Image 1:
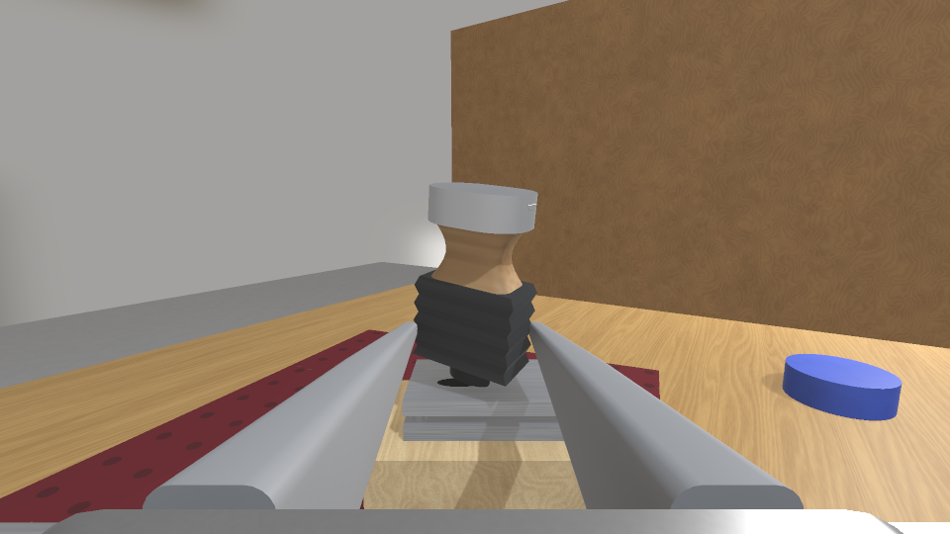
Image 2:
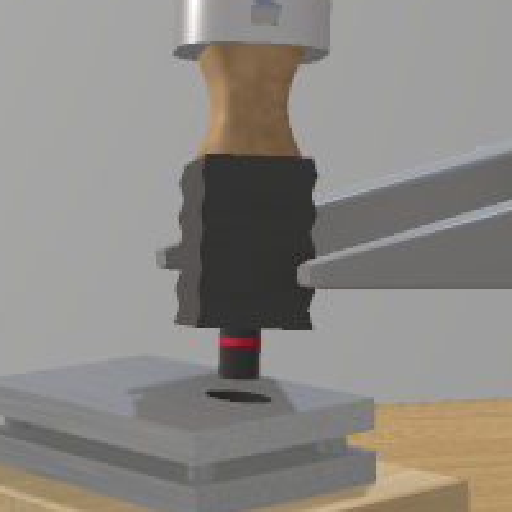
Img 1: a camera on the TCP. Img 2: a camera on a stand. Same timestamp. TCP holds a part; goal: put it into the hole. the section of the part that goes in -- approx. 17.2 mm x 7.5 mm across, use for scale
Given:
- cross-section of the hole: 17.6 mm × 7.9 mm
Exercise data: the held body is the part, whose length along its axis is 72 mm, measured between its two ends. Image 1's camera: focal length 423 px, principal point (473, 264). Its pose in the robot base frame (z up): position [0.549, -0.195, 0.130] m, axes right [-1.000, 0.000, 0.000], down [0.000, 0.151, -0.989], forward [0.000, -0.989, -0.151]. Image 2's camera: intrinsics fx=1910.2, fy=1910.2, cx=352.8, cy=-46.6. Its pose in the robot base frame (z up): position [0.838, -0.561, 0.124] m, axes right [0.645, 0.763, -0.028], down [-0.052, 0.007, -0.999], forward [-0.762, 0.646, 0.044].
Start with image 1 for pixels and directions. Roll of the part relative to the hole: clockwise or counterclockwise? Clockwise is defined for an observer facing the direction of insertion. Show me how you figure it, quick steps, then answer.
Across its leading end, its midline runs from (451, 372) to (487, 385)
Matched to the hole, that would run from (448, 377) to (489, 380)
So it's rolled about 29° clockwise
=> Clockwise

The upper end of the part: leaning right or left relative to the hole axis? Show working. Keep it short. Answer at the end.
Leading end at (469, 379)
50 mm back along its center line: (478, 252)
If it were straight, that would be at (469, 248)
The difference has a component of 9.1 px right
At about 2.81 px/mm, that's 9.1 / 2.81 = 3.2 mm
Its upper end leans asin(3.2 / 50) = 4° that way, so its leading end points left
=> Right

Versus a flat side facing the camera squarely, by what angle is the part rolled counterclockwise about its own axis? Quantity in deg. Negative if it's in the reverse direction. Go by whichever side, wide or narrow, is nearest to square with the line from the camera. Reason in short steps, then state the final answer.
Across its leading end, its midline runs from (451, 372) to (487, 385)
Square to the camera, that would run from (448, 377) to (489, 380)
So it's rolled about 28° clockwise
=> -28

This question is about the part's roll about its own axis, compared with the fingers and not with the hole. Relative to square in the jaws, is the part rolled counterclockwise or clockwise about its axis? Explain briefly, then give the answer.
Across its leading end, its midline runs from (451, 372) to (487, 385)
Square in the fingers, that would run from (448, 377) to (489, 380)
So it's rolled about 29° clockwise
=> Clockwise

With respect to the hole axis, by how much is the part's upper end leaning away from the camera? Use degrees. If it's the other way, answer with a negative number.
-7

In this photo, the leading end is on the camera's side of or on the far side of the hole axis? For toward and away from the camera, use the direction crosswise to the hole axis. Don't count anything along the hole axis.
Camera's side
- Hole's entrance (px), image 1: (459, 382)
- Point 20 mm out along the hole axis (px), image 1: (459, 332)
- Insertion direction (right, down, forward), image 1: [0.00, 0.99, 0.15]
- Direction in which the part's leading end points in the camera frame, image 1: [-0.07, 0.96, 0.28]
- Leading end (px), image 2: (238, 377)
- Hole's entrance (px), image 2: (238, 396)
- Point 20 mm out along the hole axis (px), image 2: (235, 286)
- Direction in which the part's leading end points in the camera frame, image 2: [-0.03, 0.98, -0.18]
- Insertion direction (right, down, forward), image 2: [0.03, 1.00, -0.04]
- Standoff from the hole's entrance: 2.6 mm
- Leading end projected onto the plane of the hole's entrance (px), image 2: (238, 391)
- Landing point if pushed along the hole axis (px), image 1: (469, 385)
